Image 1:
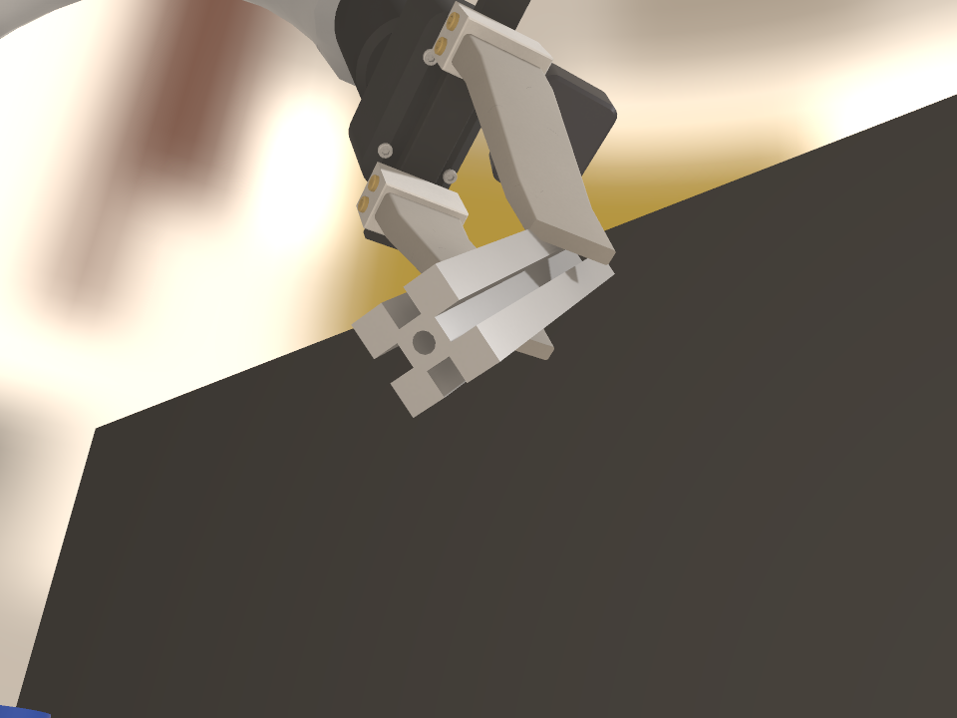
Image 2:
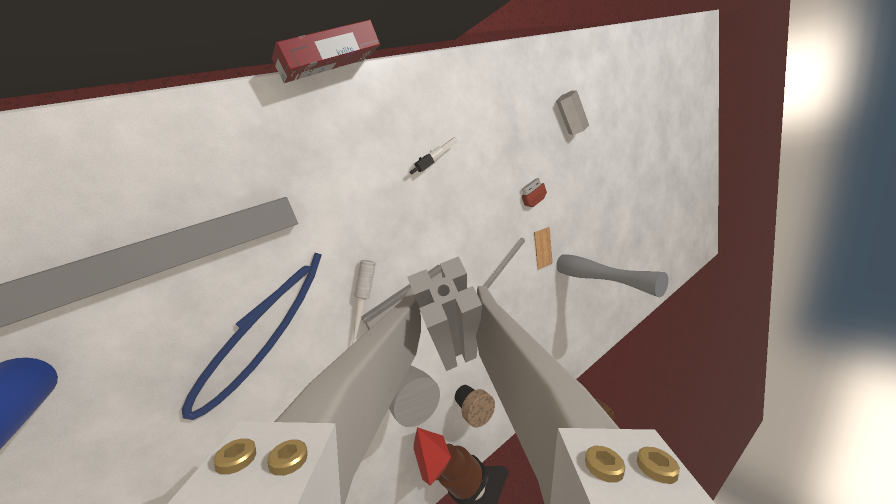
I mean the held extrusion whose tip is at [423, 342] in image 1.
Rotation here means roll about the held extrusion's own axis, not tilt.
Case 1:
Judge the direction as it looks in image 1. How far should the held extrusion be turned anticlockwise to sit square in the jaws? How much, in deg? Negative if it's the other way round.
23

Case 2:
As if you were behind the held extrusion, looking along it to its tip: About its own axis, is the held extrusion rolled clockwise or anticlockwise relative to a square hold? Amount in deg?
Anticlockwise, 23 degrees

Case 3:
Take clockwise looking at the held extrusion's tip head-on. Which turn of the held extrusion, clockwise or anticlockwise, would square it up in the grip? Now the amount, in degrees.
Anticlockwise, 23 degrees

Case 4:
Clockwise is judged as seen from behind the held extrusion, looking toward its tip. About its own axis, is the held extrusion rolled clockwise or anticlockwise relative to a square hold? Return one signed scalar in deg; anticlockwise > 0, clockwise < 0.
23
